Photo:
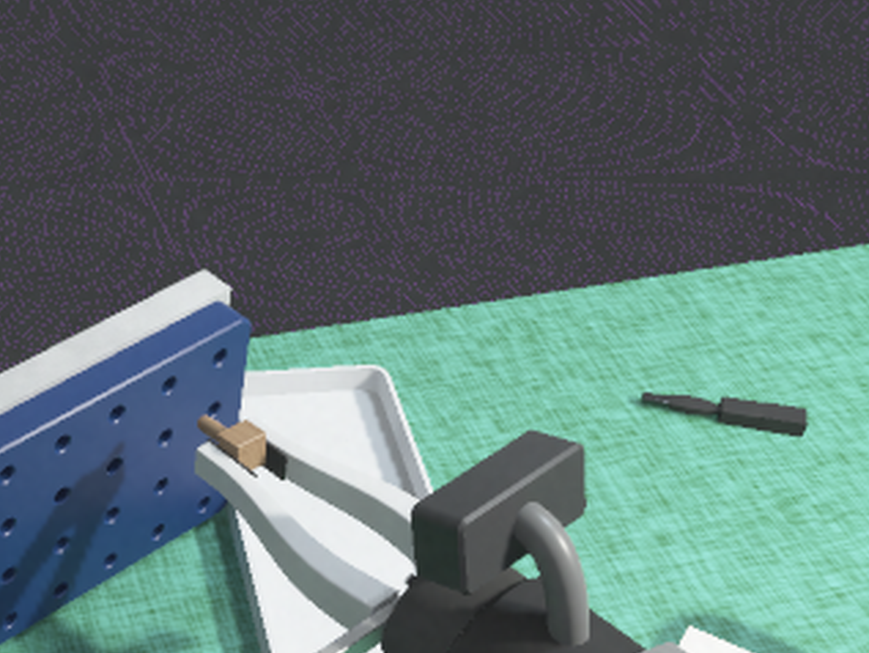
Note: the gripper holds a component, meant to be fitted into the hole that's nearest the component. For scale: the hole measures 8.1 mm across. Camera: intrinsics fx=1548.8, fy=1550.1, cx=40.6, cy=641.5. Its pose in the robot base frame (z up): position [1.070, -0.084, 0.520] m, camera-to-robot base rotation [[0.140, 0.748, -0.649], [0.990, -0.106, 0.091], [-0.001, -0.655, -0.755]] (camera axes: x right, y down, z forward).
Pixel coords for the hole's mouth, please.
(169, 385)
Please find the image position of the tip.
(200, 420)
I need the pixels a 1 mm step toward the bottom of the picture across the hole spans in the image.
2.3
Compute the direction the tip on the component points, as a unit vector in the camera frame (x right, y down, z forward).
[-0.55, -0.51, 0.67]
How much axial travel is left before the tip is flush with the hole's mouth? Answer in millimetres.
28.3 mm
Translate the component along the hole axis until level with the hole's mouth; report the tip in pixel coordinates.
(156, 387)
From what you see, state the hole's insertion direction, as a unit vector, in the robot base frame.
[-0.86, -0.51, 0.00]
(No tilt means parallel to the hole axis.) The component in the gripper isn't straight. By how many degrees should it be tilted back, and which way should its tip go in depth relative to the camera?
10.8°, tip toward the camera
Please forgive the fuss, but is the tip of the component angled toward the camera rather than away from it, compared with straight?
No
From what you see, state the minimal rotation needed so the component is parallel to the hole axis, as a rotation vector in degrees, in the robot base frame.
[-5, 8, 5]
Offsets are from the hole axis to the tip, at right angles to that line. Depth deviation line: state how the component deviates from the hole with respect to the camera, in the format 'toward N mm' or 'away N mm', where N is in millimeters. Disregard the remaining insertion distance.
toward 7.8 mm
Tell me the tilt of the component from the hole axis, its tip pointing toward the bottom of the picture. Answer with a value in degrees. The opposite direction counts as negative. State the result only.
2.5
